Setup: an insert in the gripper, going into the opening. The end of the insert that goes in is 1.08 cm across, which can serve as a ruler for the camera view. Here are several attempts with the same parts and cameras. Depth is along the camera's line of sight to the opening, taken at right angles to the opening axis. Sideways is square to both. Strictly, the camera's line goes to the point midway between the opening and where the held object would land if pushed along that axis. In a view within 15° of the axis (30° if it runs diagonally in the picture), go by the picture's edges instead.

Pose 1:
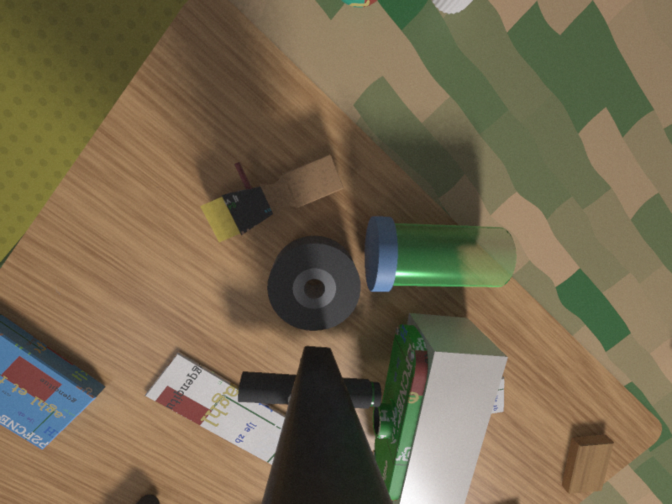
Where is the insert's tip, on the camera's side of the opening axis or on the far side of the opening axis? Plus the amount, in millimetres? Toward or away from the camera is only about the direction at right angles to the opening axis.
camera's side, 8 mm
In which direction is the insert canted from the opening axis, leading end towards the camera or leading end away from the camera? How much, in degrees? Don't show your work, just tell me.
0 degrees
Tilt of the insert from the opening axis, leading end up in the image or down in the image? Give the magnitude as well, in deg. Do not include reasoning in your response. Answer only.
0 degrees
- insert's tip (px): [378, 394]
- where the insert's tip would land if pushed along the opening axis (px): [380, 394]
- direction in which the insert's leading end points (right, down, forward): [0.99, 0.10, 0.10]
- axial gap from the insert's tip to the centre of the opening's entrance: 1 mm

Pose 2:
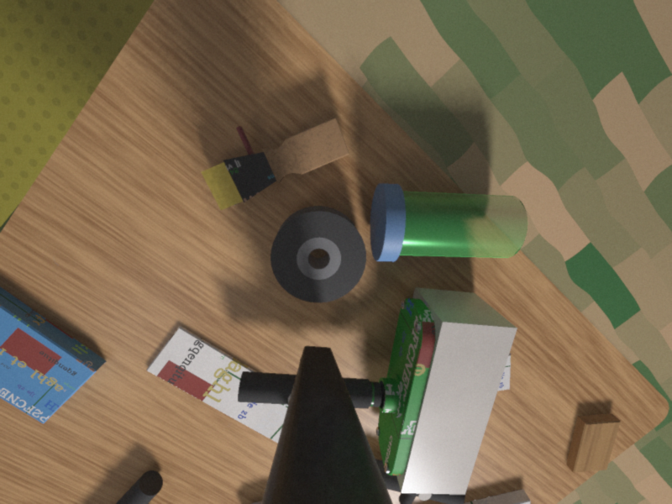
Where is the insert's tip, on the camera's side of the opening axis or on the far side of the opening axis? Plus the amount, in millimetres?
0 mm
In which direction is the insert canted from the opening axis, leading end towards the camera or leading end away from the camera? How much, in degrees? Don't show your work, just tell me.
0 degrees
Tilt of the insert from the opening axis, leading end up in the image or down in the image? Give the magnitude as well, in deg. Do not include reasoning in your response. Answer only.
0 degrees
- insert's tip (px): [378, 394]
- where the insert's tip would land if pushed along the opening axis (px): [381, 394]
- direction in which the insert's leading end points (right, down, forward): [0.99, 0.10, 0.10]
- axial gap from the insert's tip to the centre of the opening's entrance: 1 mm
